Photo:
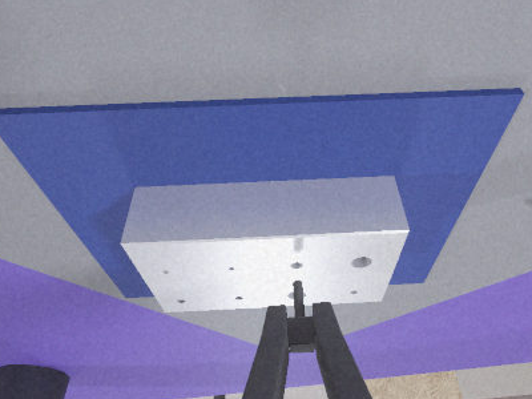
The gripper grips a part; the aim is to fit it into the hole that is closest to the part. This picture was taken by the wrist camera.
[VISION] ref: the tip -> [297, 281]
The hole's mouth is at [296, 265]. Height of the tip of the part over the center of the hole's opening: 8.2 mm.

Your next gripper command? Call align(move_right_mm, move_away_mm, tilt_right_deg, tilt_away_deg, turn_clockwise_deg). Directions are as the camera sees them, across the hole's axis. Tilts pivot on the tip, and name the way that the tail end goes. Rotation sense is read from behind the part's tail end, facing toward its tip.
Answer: align(0.1, -0.3, 0, 0, 0)
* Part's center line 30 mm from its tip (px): [301, 346]
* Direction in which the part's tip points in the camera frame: [-0.05, -0.79, 0.60]
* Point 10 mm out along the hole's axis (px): [297, 284]
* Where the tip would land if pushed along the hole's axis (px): [296, 266]
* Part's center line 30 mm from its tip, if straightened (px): [301, 346]
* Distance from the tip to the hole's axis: 0.3 mm
